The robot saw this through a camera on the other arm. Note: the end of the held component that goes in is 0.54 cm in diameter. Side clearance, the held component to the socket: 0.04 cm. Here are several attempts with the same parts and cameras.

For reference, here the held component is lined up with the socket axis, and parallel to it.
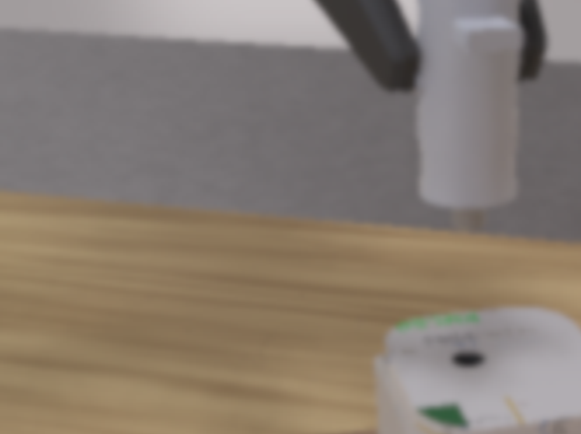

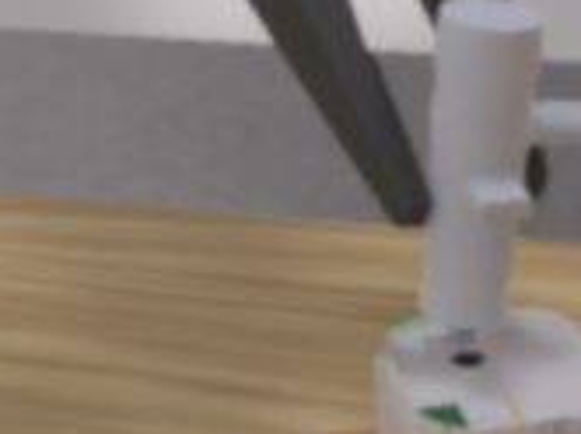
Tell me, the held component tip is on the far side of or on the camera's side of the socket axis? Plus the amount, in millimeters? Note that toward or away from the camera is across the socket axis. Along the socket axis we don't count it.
Far side, 2 mm
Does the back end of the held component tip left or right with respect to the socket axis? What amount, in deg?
Right, 5°
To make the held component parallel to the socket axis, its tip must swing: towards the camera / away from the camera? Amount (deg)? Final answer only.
Towards, 8°
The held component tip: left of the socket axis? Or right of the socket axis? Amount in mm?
Left, 1 mm
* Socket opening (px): (468, 359)
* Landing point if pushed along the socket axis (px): (461, 354)

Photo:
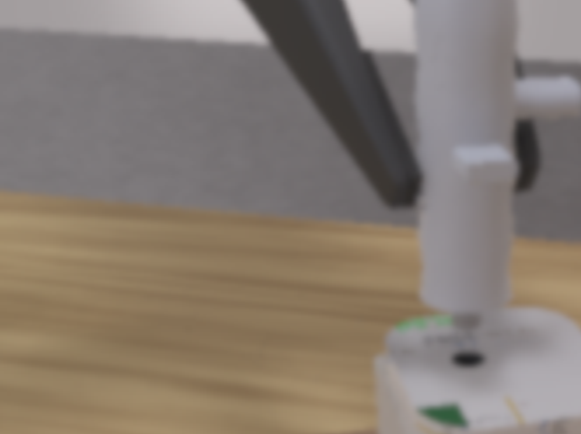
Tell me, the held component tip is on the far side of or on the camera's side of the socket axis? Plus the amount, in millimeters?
0 mm
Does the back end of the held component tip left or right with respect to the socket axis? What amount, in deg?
0°
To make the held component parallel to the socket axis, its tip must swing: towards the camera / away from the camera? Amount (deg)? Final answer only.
0°
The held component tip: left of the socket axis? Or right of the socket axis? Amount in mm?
0 mm
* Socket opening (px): (468, 359)
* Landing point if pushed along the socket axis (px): (466, 359)

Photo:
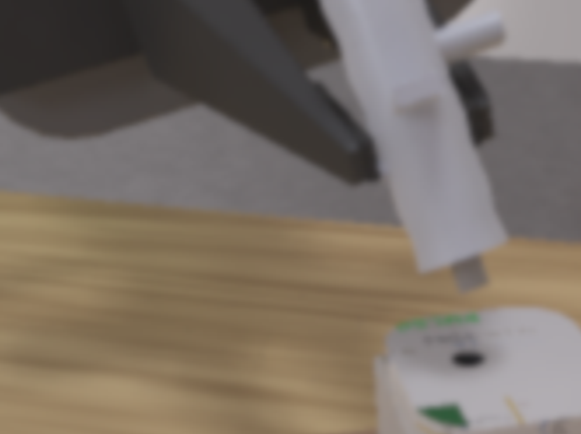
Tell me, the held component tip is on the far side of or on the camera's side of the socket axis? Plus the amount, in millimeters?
Camera's side, 2 mm
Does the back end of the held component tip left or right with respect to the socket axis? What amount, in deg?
Left, 20°
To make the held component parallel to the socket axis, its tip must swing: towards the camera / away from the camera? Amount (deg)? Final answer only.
Away, 19°
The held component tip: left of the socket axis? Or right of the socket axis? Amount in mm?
Right, 1 mm
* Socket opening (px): (468, 359)
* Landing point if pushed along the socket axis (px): (474, 365)

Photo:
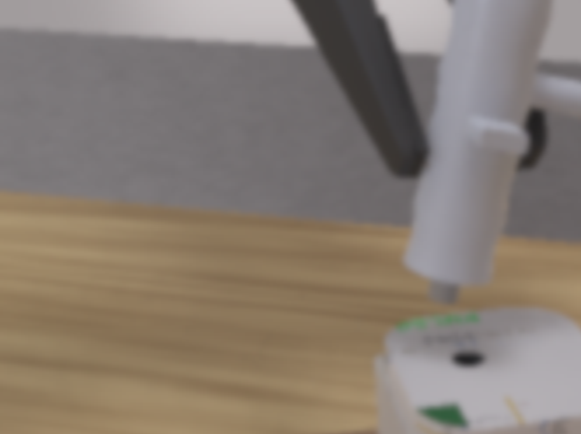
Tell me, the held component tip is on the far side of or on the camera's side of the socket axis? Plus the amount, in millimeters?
Far side, 6 mm
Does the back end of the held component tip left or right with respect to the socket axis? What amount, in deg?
Right, 12°
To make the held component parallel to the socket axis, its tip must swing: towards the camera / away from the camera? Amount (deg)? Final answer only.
Away, 5°
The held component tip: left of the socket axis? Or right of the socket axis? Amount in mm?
Left, 4 mm
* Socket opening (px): (468, 359)
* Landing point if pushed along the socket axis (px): (442, 344)

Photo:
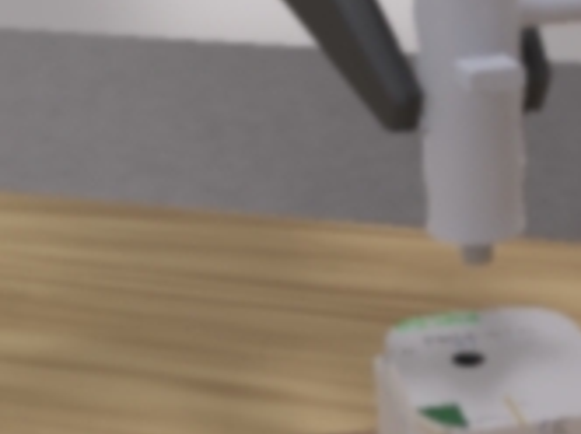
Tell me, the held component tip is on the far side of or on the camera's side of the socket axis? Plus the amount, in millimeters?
Camera's side, 4 mm
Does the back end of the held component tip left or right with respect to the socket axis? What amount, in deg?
Left, 3°
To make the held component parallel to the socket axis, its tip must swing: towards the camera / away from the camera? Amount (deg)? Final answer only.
Towards, 1°
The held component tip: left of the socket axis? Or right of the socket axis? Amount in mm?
Right, 2 mm
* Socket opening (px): (468, 359)
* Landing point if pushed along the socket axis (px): (477, 369)

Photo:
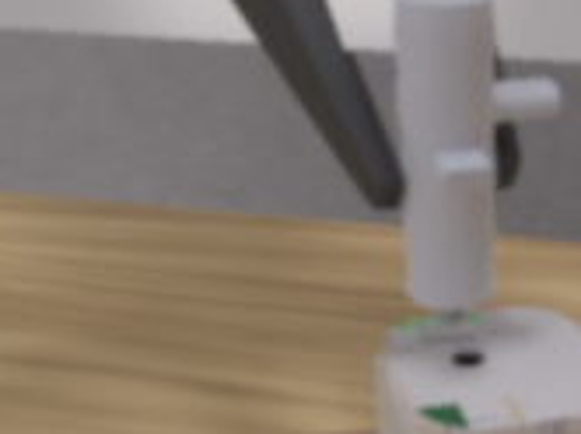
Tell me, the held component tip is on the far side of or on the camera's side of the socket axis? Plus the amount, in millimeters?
Far side, 6 mm
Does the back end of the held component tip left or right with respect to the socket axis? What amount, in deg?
Left, 1°
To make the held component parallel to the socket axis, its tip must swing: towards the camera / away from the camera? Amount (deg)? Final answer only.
Towards, 4°
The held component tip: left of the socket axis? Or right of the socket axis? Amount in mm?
Left, 3 mm
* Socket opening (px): (468, 359)
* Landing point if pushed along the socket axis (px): (451, 343)

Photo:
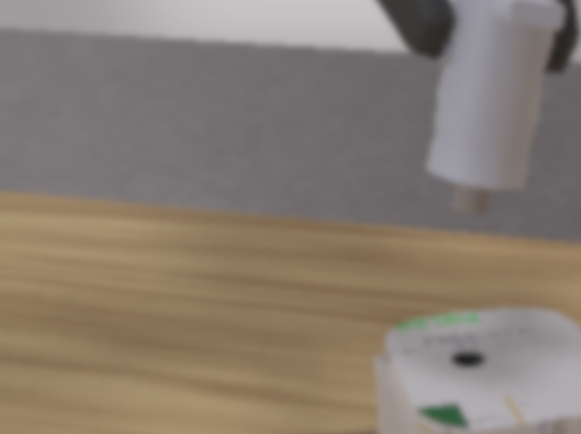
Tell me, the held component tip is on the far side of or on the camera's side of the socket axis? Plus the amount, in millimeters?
Camera's side, 2 mm
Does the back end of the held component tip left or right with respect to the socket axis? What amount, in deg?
Right, 10°
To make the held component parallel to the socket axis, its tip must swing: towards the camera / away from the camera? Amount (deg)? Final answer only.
Away, 4°
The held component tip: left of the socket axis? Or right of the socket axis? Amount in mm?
0 mm
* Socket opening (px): (468, 359)
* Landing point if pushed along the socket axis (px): (470, 365)
